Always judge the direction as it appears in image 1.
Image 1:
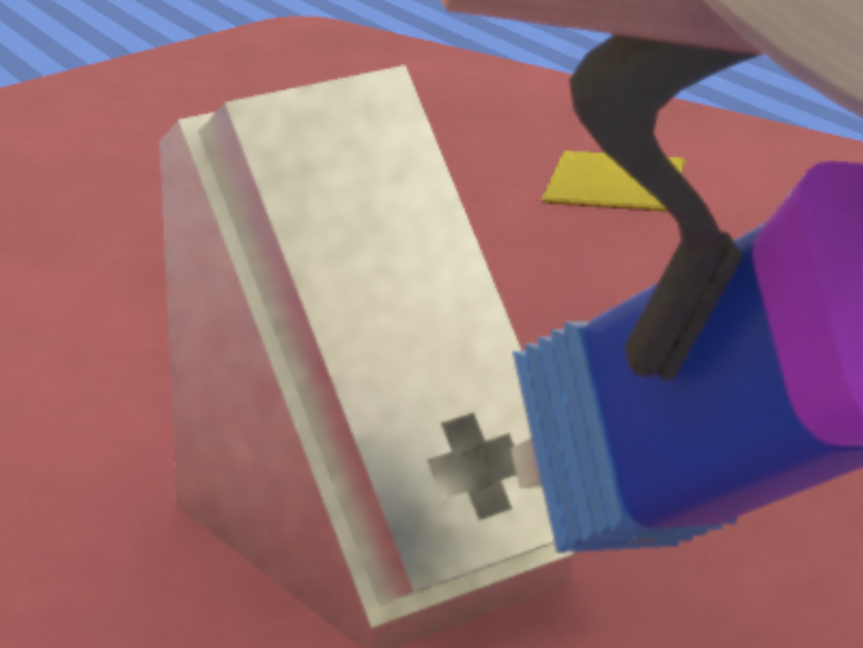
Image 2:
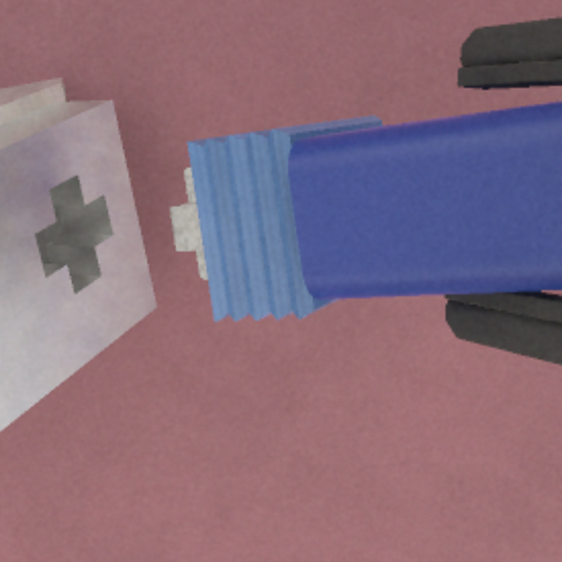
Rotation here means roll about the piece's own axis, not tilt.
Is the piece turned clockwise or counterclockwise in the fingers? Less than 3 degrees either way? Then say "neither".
counterclockwise

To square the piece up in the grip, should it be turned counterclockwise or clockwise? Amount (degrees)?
clockwise, 6.8 degrees
